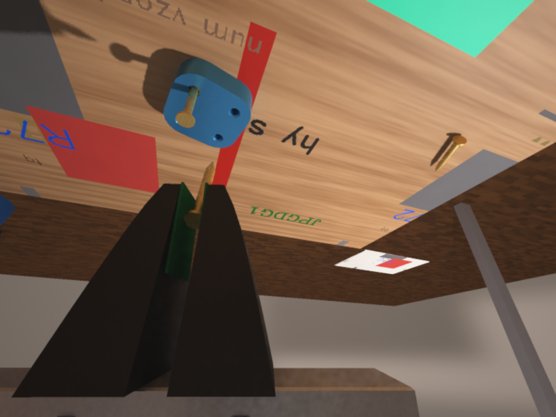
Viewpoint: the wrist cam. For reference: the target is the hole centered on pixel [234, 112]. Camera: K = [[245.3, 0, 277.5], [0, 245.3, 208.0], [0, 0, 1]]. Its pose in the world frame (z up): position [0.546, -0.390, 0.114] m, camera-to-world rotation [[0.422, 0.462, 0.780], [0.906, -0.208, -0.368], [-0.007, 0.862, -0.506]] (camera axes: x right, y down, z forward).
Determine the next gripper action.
Swing the held pin's back end 3° right and 13° farther from the camera, pivoting on its tip. Move the held pin 5.4 mm right and 7.9 mm farther from the camera. Then guide it straight in.

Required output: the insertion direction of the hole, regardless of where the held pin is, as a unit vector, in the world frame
[0.00, 0.00, -1.00]

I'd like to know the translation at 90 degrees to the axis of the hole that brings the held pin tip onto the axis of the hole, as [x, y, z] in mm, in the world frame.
[9.5, -1.3, 0.0]

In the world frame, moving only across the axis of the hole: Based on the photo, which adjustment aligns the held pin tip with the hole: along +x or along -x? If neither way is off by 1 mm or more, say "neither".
+x

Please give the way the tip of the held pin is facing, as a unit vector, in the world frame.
[0.20, -0.11, -0.97]

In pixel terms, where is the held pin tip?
[212, 162]

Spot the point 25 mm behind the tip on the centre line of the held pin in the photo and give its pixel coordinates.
[198, 210]

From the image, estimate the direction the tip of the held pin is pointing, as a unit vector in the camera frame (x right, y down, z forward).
[-0.01, -0.73, 0.69]

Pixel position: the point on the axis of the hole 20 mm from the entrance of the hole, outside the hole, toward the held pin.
[229, 142]

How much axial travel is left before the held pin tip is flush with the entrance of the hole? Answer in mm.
39.6 mm

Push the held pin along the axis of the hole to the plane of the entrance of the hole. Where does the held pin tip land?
[225, 96]

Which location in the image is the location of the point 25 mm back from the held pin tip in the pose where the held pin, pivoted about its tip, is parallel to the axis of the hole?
[202, 220]
